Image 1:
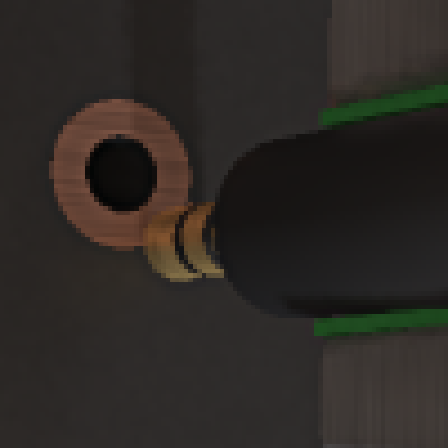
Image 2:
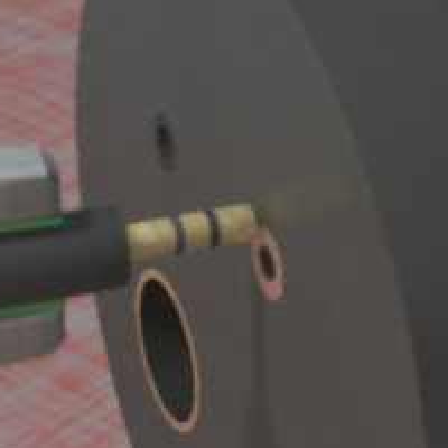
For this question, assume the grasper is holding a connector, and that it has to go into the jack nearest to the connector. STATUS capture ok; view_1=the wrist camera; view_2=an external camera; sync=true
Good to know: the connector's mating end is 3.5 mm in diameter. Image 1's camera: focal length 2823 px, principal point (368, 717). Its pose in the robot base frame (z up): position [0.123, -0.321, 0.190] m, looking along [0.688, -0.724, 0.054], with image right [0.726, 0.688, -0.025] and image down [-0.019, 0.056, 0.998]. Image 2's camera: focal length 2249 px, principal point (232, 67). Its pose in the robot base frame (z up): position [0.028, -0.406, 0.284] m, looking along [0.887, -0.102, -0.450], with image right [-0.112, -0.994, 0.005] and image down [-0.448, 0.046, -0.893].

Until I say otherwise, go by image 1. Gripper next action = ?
Tilt the connector's back end 2.3° toward the top of the picture, pivoting on its tip. Shift the connector 0.39 cm toward the top of the picture and 0.16 cm to the near side. Then slide it straight in.
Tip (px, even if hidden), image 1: (173, 244)
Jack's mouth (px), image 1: (121, 174)
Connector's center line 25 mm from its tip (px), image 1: (407, 214)
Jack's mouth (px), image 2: (267, 263)
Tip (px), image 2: (254, 221)
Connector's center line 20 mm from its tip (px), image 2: (54, 256)
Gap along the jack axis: 0.02 cm
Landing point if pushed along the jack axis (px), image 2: (256, 220)
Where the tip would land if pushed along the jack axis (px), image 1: (172, 244)

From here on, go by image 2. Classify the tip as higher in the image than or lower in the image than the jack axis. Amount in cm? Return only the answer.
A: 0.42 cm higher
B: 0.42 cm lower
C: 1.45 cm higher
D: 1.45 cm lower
A

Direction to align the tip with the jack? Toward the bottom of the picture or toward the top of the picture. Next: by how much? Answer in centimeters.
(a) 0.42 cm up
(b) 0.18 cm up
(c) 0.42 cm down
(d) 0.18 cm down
c

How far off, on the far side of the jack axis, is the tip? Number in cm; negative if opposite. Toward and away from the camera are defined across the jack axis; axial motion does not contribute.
0.05
